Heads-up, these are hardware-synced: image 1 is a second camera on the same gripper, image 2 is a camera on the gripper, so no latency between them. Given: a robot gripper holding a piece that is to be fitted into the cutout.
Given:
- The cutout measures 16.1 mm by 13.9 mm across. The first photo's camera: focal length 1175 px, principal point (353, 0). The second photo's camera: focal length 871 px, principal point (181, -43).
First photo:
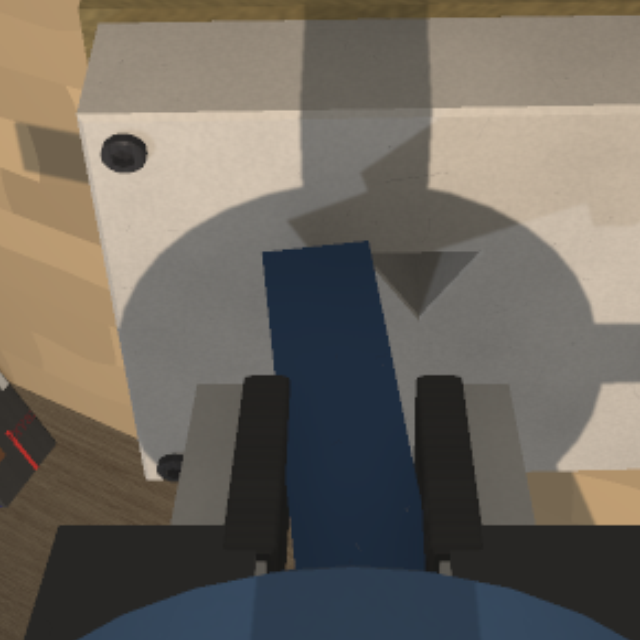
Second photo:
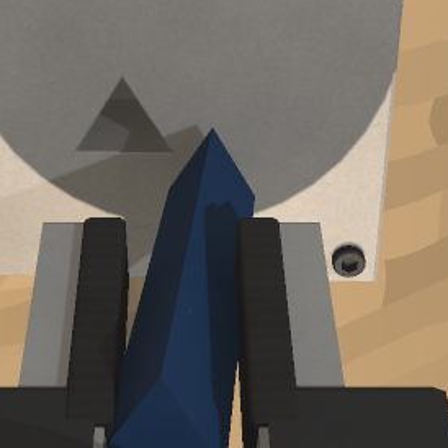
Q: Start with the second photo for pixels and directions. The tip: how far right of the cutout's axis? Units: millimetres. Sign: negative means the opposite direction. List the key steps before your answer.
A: Tip at (212, 171), cutout at (123, 128)
Gap along the axis ≈ 3.0 mm
Pushed straight in, it lands at (211, 160)
Its miss has a component of 91.0 px right
Scale that way ≈ 6.02 px/mm
Offset = 91.0 / 6.02 = 15.1 mm
Answer: +15.1
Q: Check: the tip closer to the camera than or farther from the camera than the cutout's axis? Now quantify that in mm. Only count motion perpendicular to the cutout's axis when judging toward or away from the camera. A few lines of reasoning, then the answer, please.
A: The second photo: tip at (212, 171), cutout at (123, 128)
The first photo: tip at (316, 266), cutout at (421, 275)
Let g be the gap along the axis, d the offset away from the second photo's camera, and s the offset to the right in the second photo
s ≈ 15.1 mm
In the second photo it looks 4.5 mm out along the axis: 0.53 g + 0.85 d - 0.08 s = 4.5
In the first photo it looks -2.3 mm out along the axis: 0.77 g - 0.63 d - 0.1 s = -2.3
Solving: g = 3.0 mm, d = 4.9 mm
Answer: farther, 4.9 mm
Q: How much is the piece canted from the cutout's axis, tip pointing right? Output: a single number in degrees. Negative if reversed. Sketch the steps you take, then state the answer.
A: Tip at (212, 171)
50 mm back along its center line: (162, 428)
If it were straight, that would be at (215, 433)
The difference has a component of 53.2 px left
At about 9.07 px/mm, that's 53.2 / 9.07 = 5.9 mm
Its rear end leans asin(5.9 / 50) = 7° that way, so its tip points right
Answer: +7
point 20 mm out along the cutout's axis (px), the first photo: (432, 399)
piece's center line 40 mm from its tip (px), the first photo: (359, 552)
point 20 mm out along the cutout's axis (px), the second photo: (110, 202)
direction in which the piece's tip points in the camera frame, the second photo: [0.14, -0.34, 0.93]
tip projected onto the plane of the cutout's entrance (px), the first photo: (316, 249)
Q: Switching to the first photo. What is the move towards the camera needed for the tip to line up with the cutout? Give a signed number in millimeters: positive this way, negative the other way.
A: -6.5
